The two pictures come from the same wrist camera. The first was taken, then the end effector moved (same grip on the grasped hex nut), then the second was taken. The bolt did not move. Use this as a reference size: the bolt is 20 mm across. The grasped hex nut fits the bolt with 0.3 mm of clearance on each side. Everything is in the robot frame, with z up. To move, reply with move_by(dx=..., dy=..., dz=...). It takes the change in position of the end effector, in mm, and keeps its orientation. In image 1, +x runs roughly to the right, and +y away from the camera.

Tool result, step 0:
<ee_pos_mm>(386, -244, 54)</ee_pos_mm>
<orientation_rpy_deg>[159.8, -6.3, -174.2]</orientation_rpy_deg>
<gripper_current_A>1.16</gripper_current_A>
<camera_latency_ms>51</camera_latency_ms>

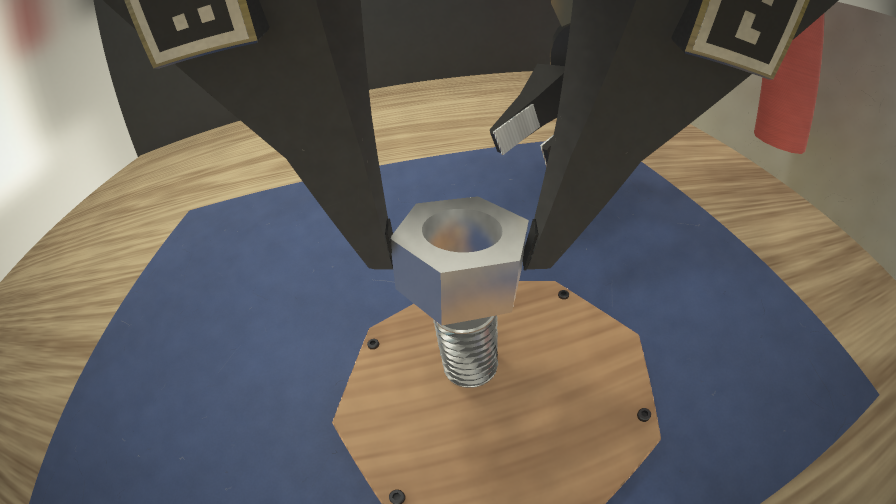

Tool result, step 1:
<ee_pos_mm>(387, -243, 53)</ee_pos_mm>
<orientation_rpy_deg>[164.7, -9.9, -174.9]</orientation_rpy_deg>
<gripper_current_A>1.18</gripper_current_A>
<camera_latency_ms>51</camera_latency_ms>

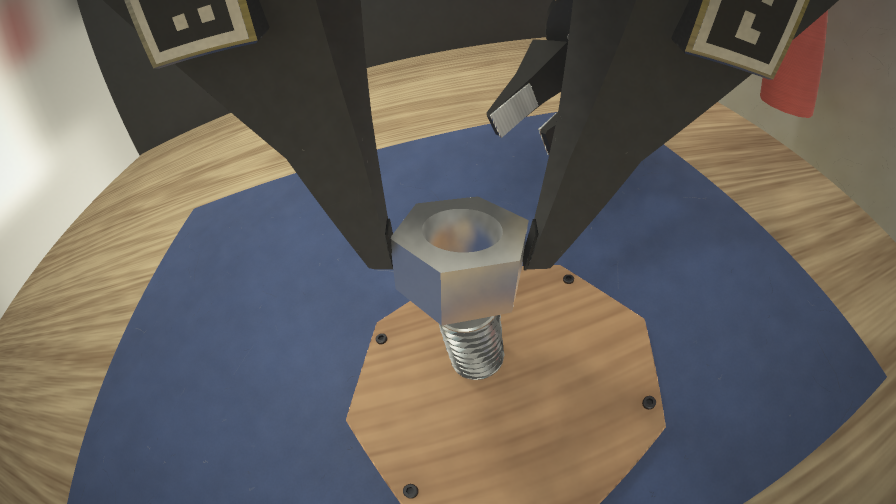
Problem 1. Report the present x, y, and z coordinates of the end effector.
(387, -243, 53)

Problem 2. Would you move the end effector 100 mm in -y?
move_by(dx=0, dy=-100, dz=0)

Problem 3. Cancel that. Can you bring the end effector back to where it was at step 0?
move_by(dx=-1, dy=-1, dz=1)
